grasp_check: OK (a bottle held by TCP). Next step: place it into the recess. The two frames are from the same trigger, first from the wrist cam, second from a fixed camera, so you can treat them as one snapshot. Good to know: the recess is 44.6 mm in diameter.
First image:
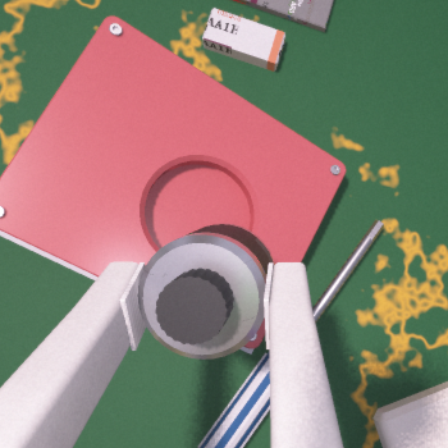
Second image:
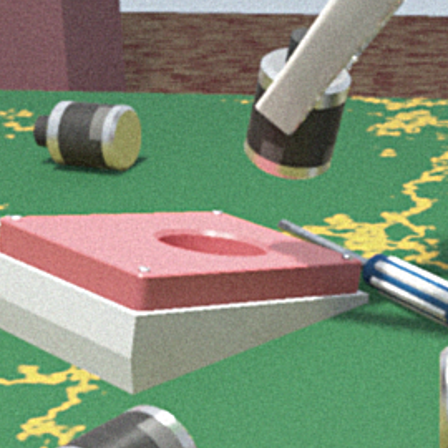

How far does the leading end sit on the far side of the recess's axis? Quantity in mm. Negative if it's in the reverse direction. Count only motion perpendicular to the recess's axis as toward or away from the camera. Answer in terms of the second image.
-5.5
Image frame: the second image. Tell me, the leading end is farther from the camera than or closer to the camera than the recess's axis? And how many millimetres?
closer, 5.5 mm
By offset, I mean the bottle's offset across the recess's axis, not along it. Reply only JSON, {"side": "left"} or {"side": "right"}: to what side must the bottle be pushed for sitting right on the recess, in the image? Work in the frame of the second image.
{"side": "left"}
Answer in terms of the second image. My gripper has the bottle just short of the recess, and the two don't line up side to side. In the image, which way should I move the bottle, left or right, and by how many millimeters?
Left, 24.7 mm
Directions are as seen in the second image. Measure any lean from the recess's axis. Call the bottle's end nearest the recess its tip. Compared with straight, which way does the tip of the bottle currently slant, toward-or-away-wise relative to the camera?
Away from the camera
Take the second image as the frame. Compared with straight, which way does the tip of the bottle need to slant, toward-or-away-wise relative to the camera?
Toward the camera
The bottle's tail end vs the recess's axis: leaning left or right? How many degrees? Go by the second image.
right, 3.9 degrees
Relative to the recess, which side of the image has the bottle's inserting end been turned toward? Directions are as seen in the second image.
Left
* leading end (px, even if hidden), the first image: [225, 273]
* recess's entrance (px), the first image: [202, 213]
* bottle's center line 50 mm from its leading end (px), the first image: [193, 308]
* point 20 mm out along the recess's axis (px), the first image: [209, 207]
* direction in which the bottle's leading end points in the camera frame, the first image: [-0.06, -0.15, 0.99]
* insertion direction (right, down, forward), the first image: [-0.38, 0.03, 0.92]
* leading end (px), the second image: [286, 158]
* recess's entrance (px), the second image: [213, 242]
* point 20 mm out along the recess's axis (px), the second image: [219, 193]
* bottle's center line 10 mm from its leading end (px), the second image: [291, 136]
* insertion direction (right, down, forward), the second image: [-0.14, 0.97, 0.20]
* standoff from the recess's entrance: 38.6 mm
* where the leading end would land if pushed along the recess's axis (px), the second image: [273, 252]
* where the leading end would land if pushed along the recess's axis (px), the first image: [209, 273]
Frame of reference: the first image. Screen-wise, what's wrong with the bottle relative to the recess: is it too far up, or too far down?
It's too far down on the screen.
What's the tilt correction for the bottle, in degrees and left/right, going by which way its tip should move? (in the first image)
18.7° left
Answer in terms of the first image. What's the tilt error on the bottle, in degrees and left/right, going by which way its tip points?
18.7° right
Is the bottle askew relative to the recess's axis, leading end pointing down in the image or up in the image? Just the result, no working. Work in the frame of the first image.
up
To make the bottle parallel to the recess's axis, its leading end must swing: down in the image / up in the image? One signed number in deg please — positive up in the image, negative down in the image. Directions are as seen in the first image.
-10.8
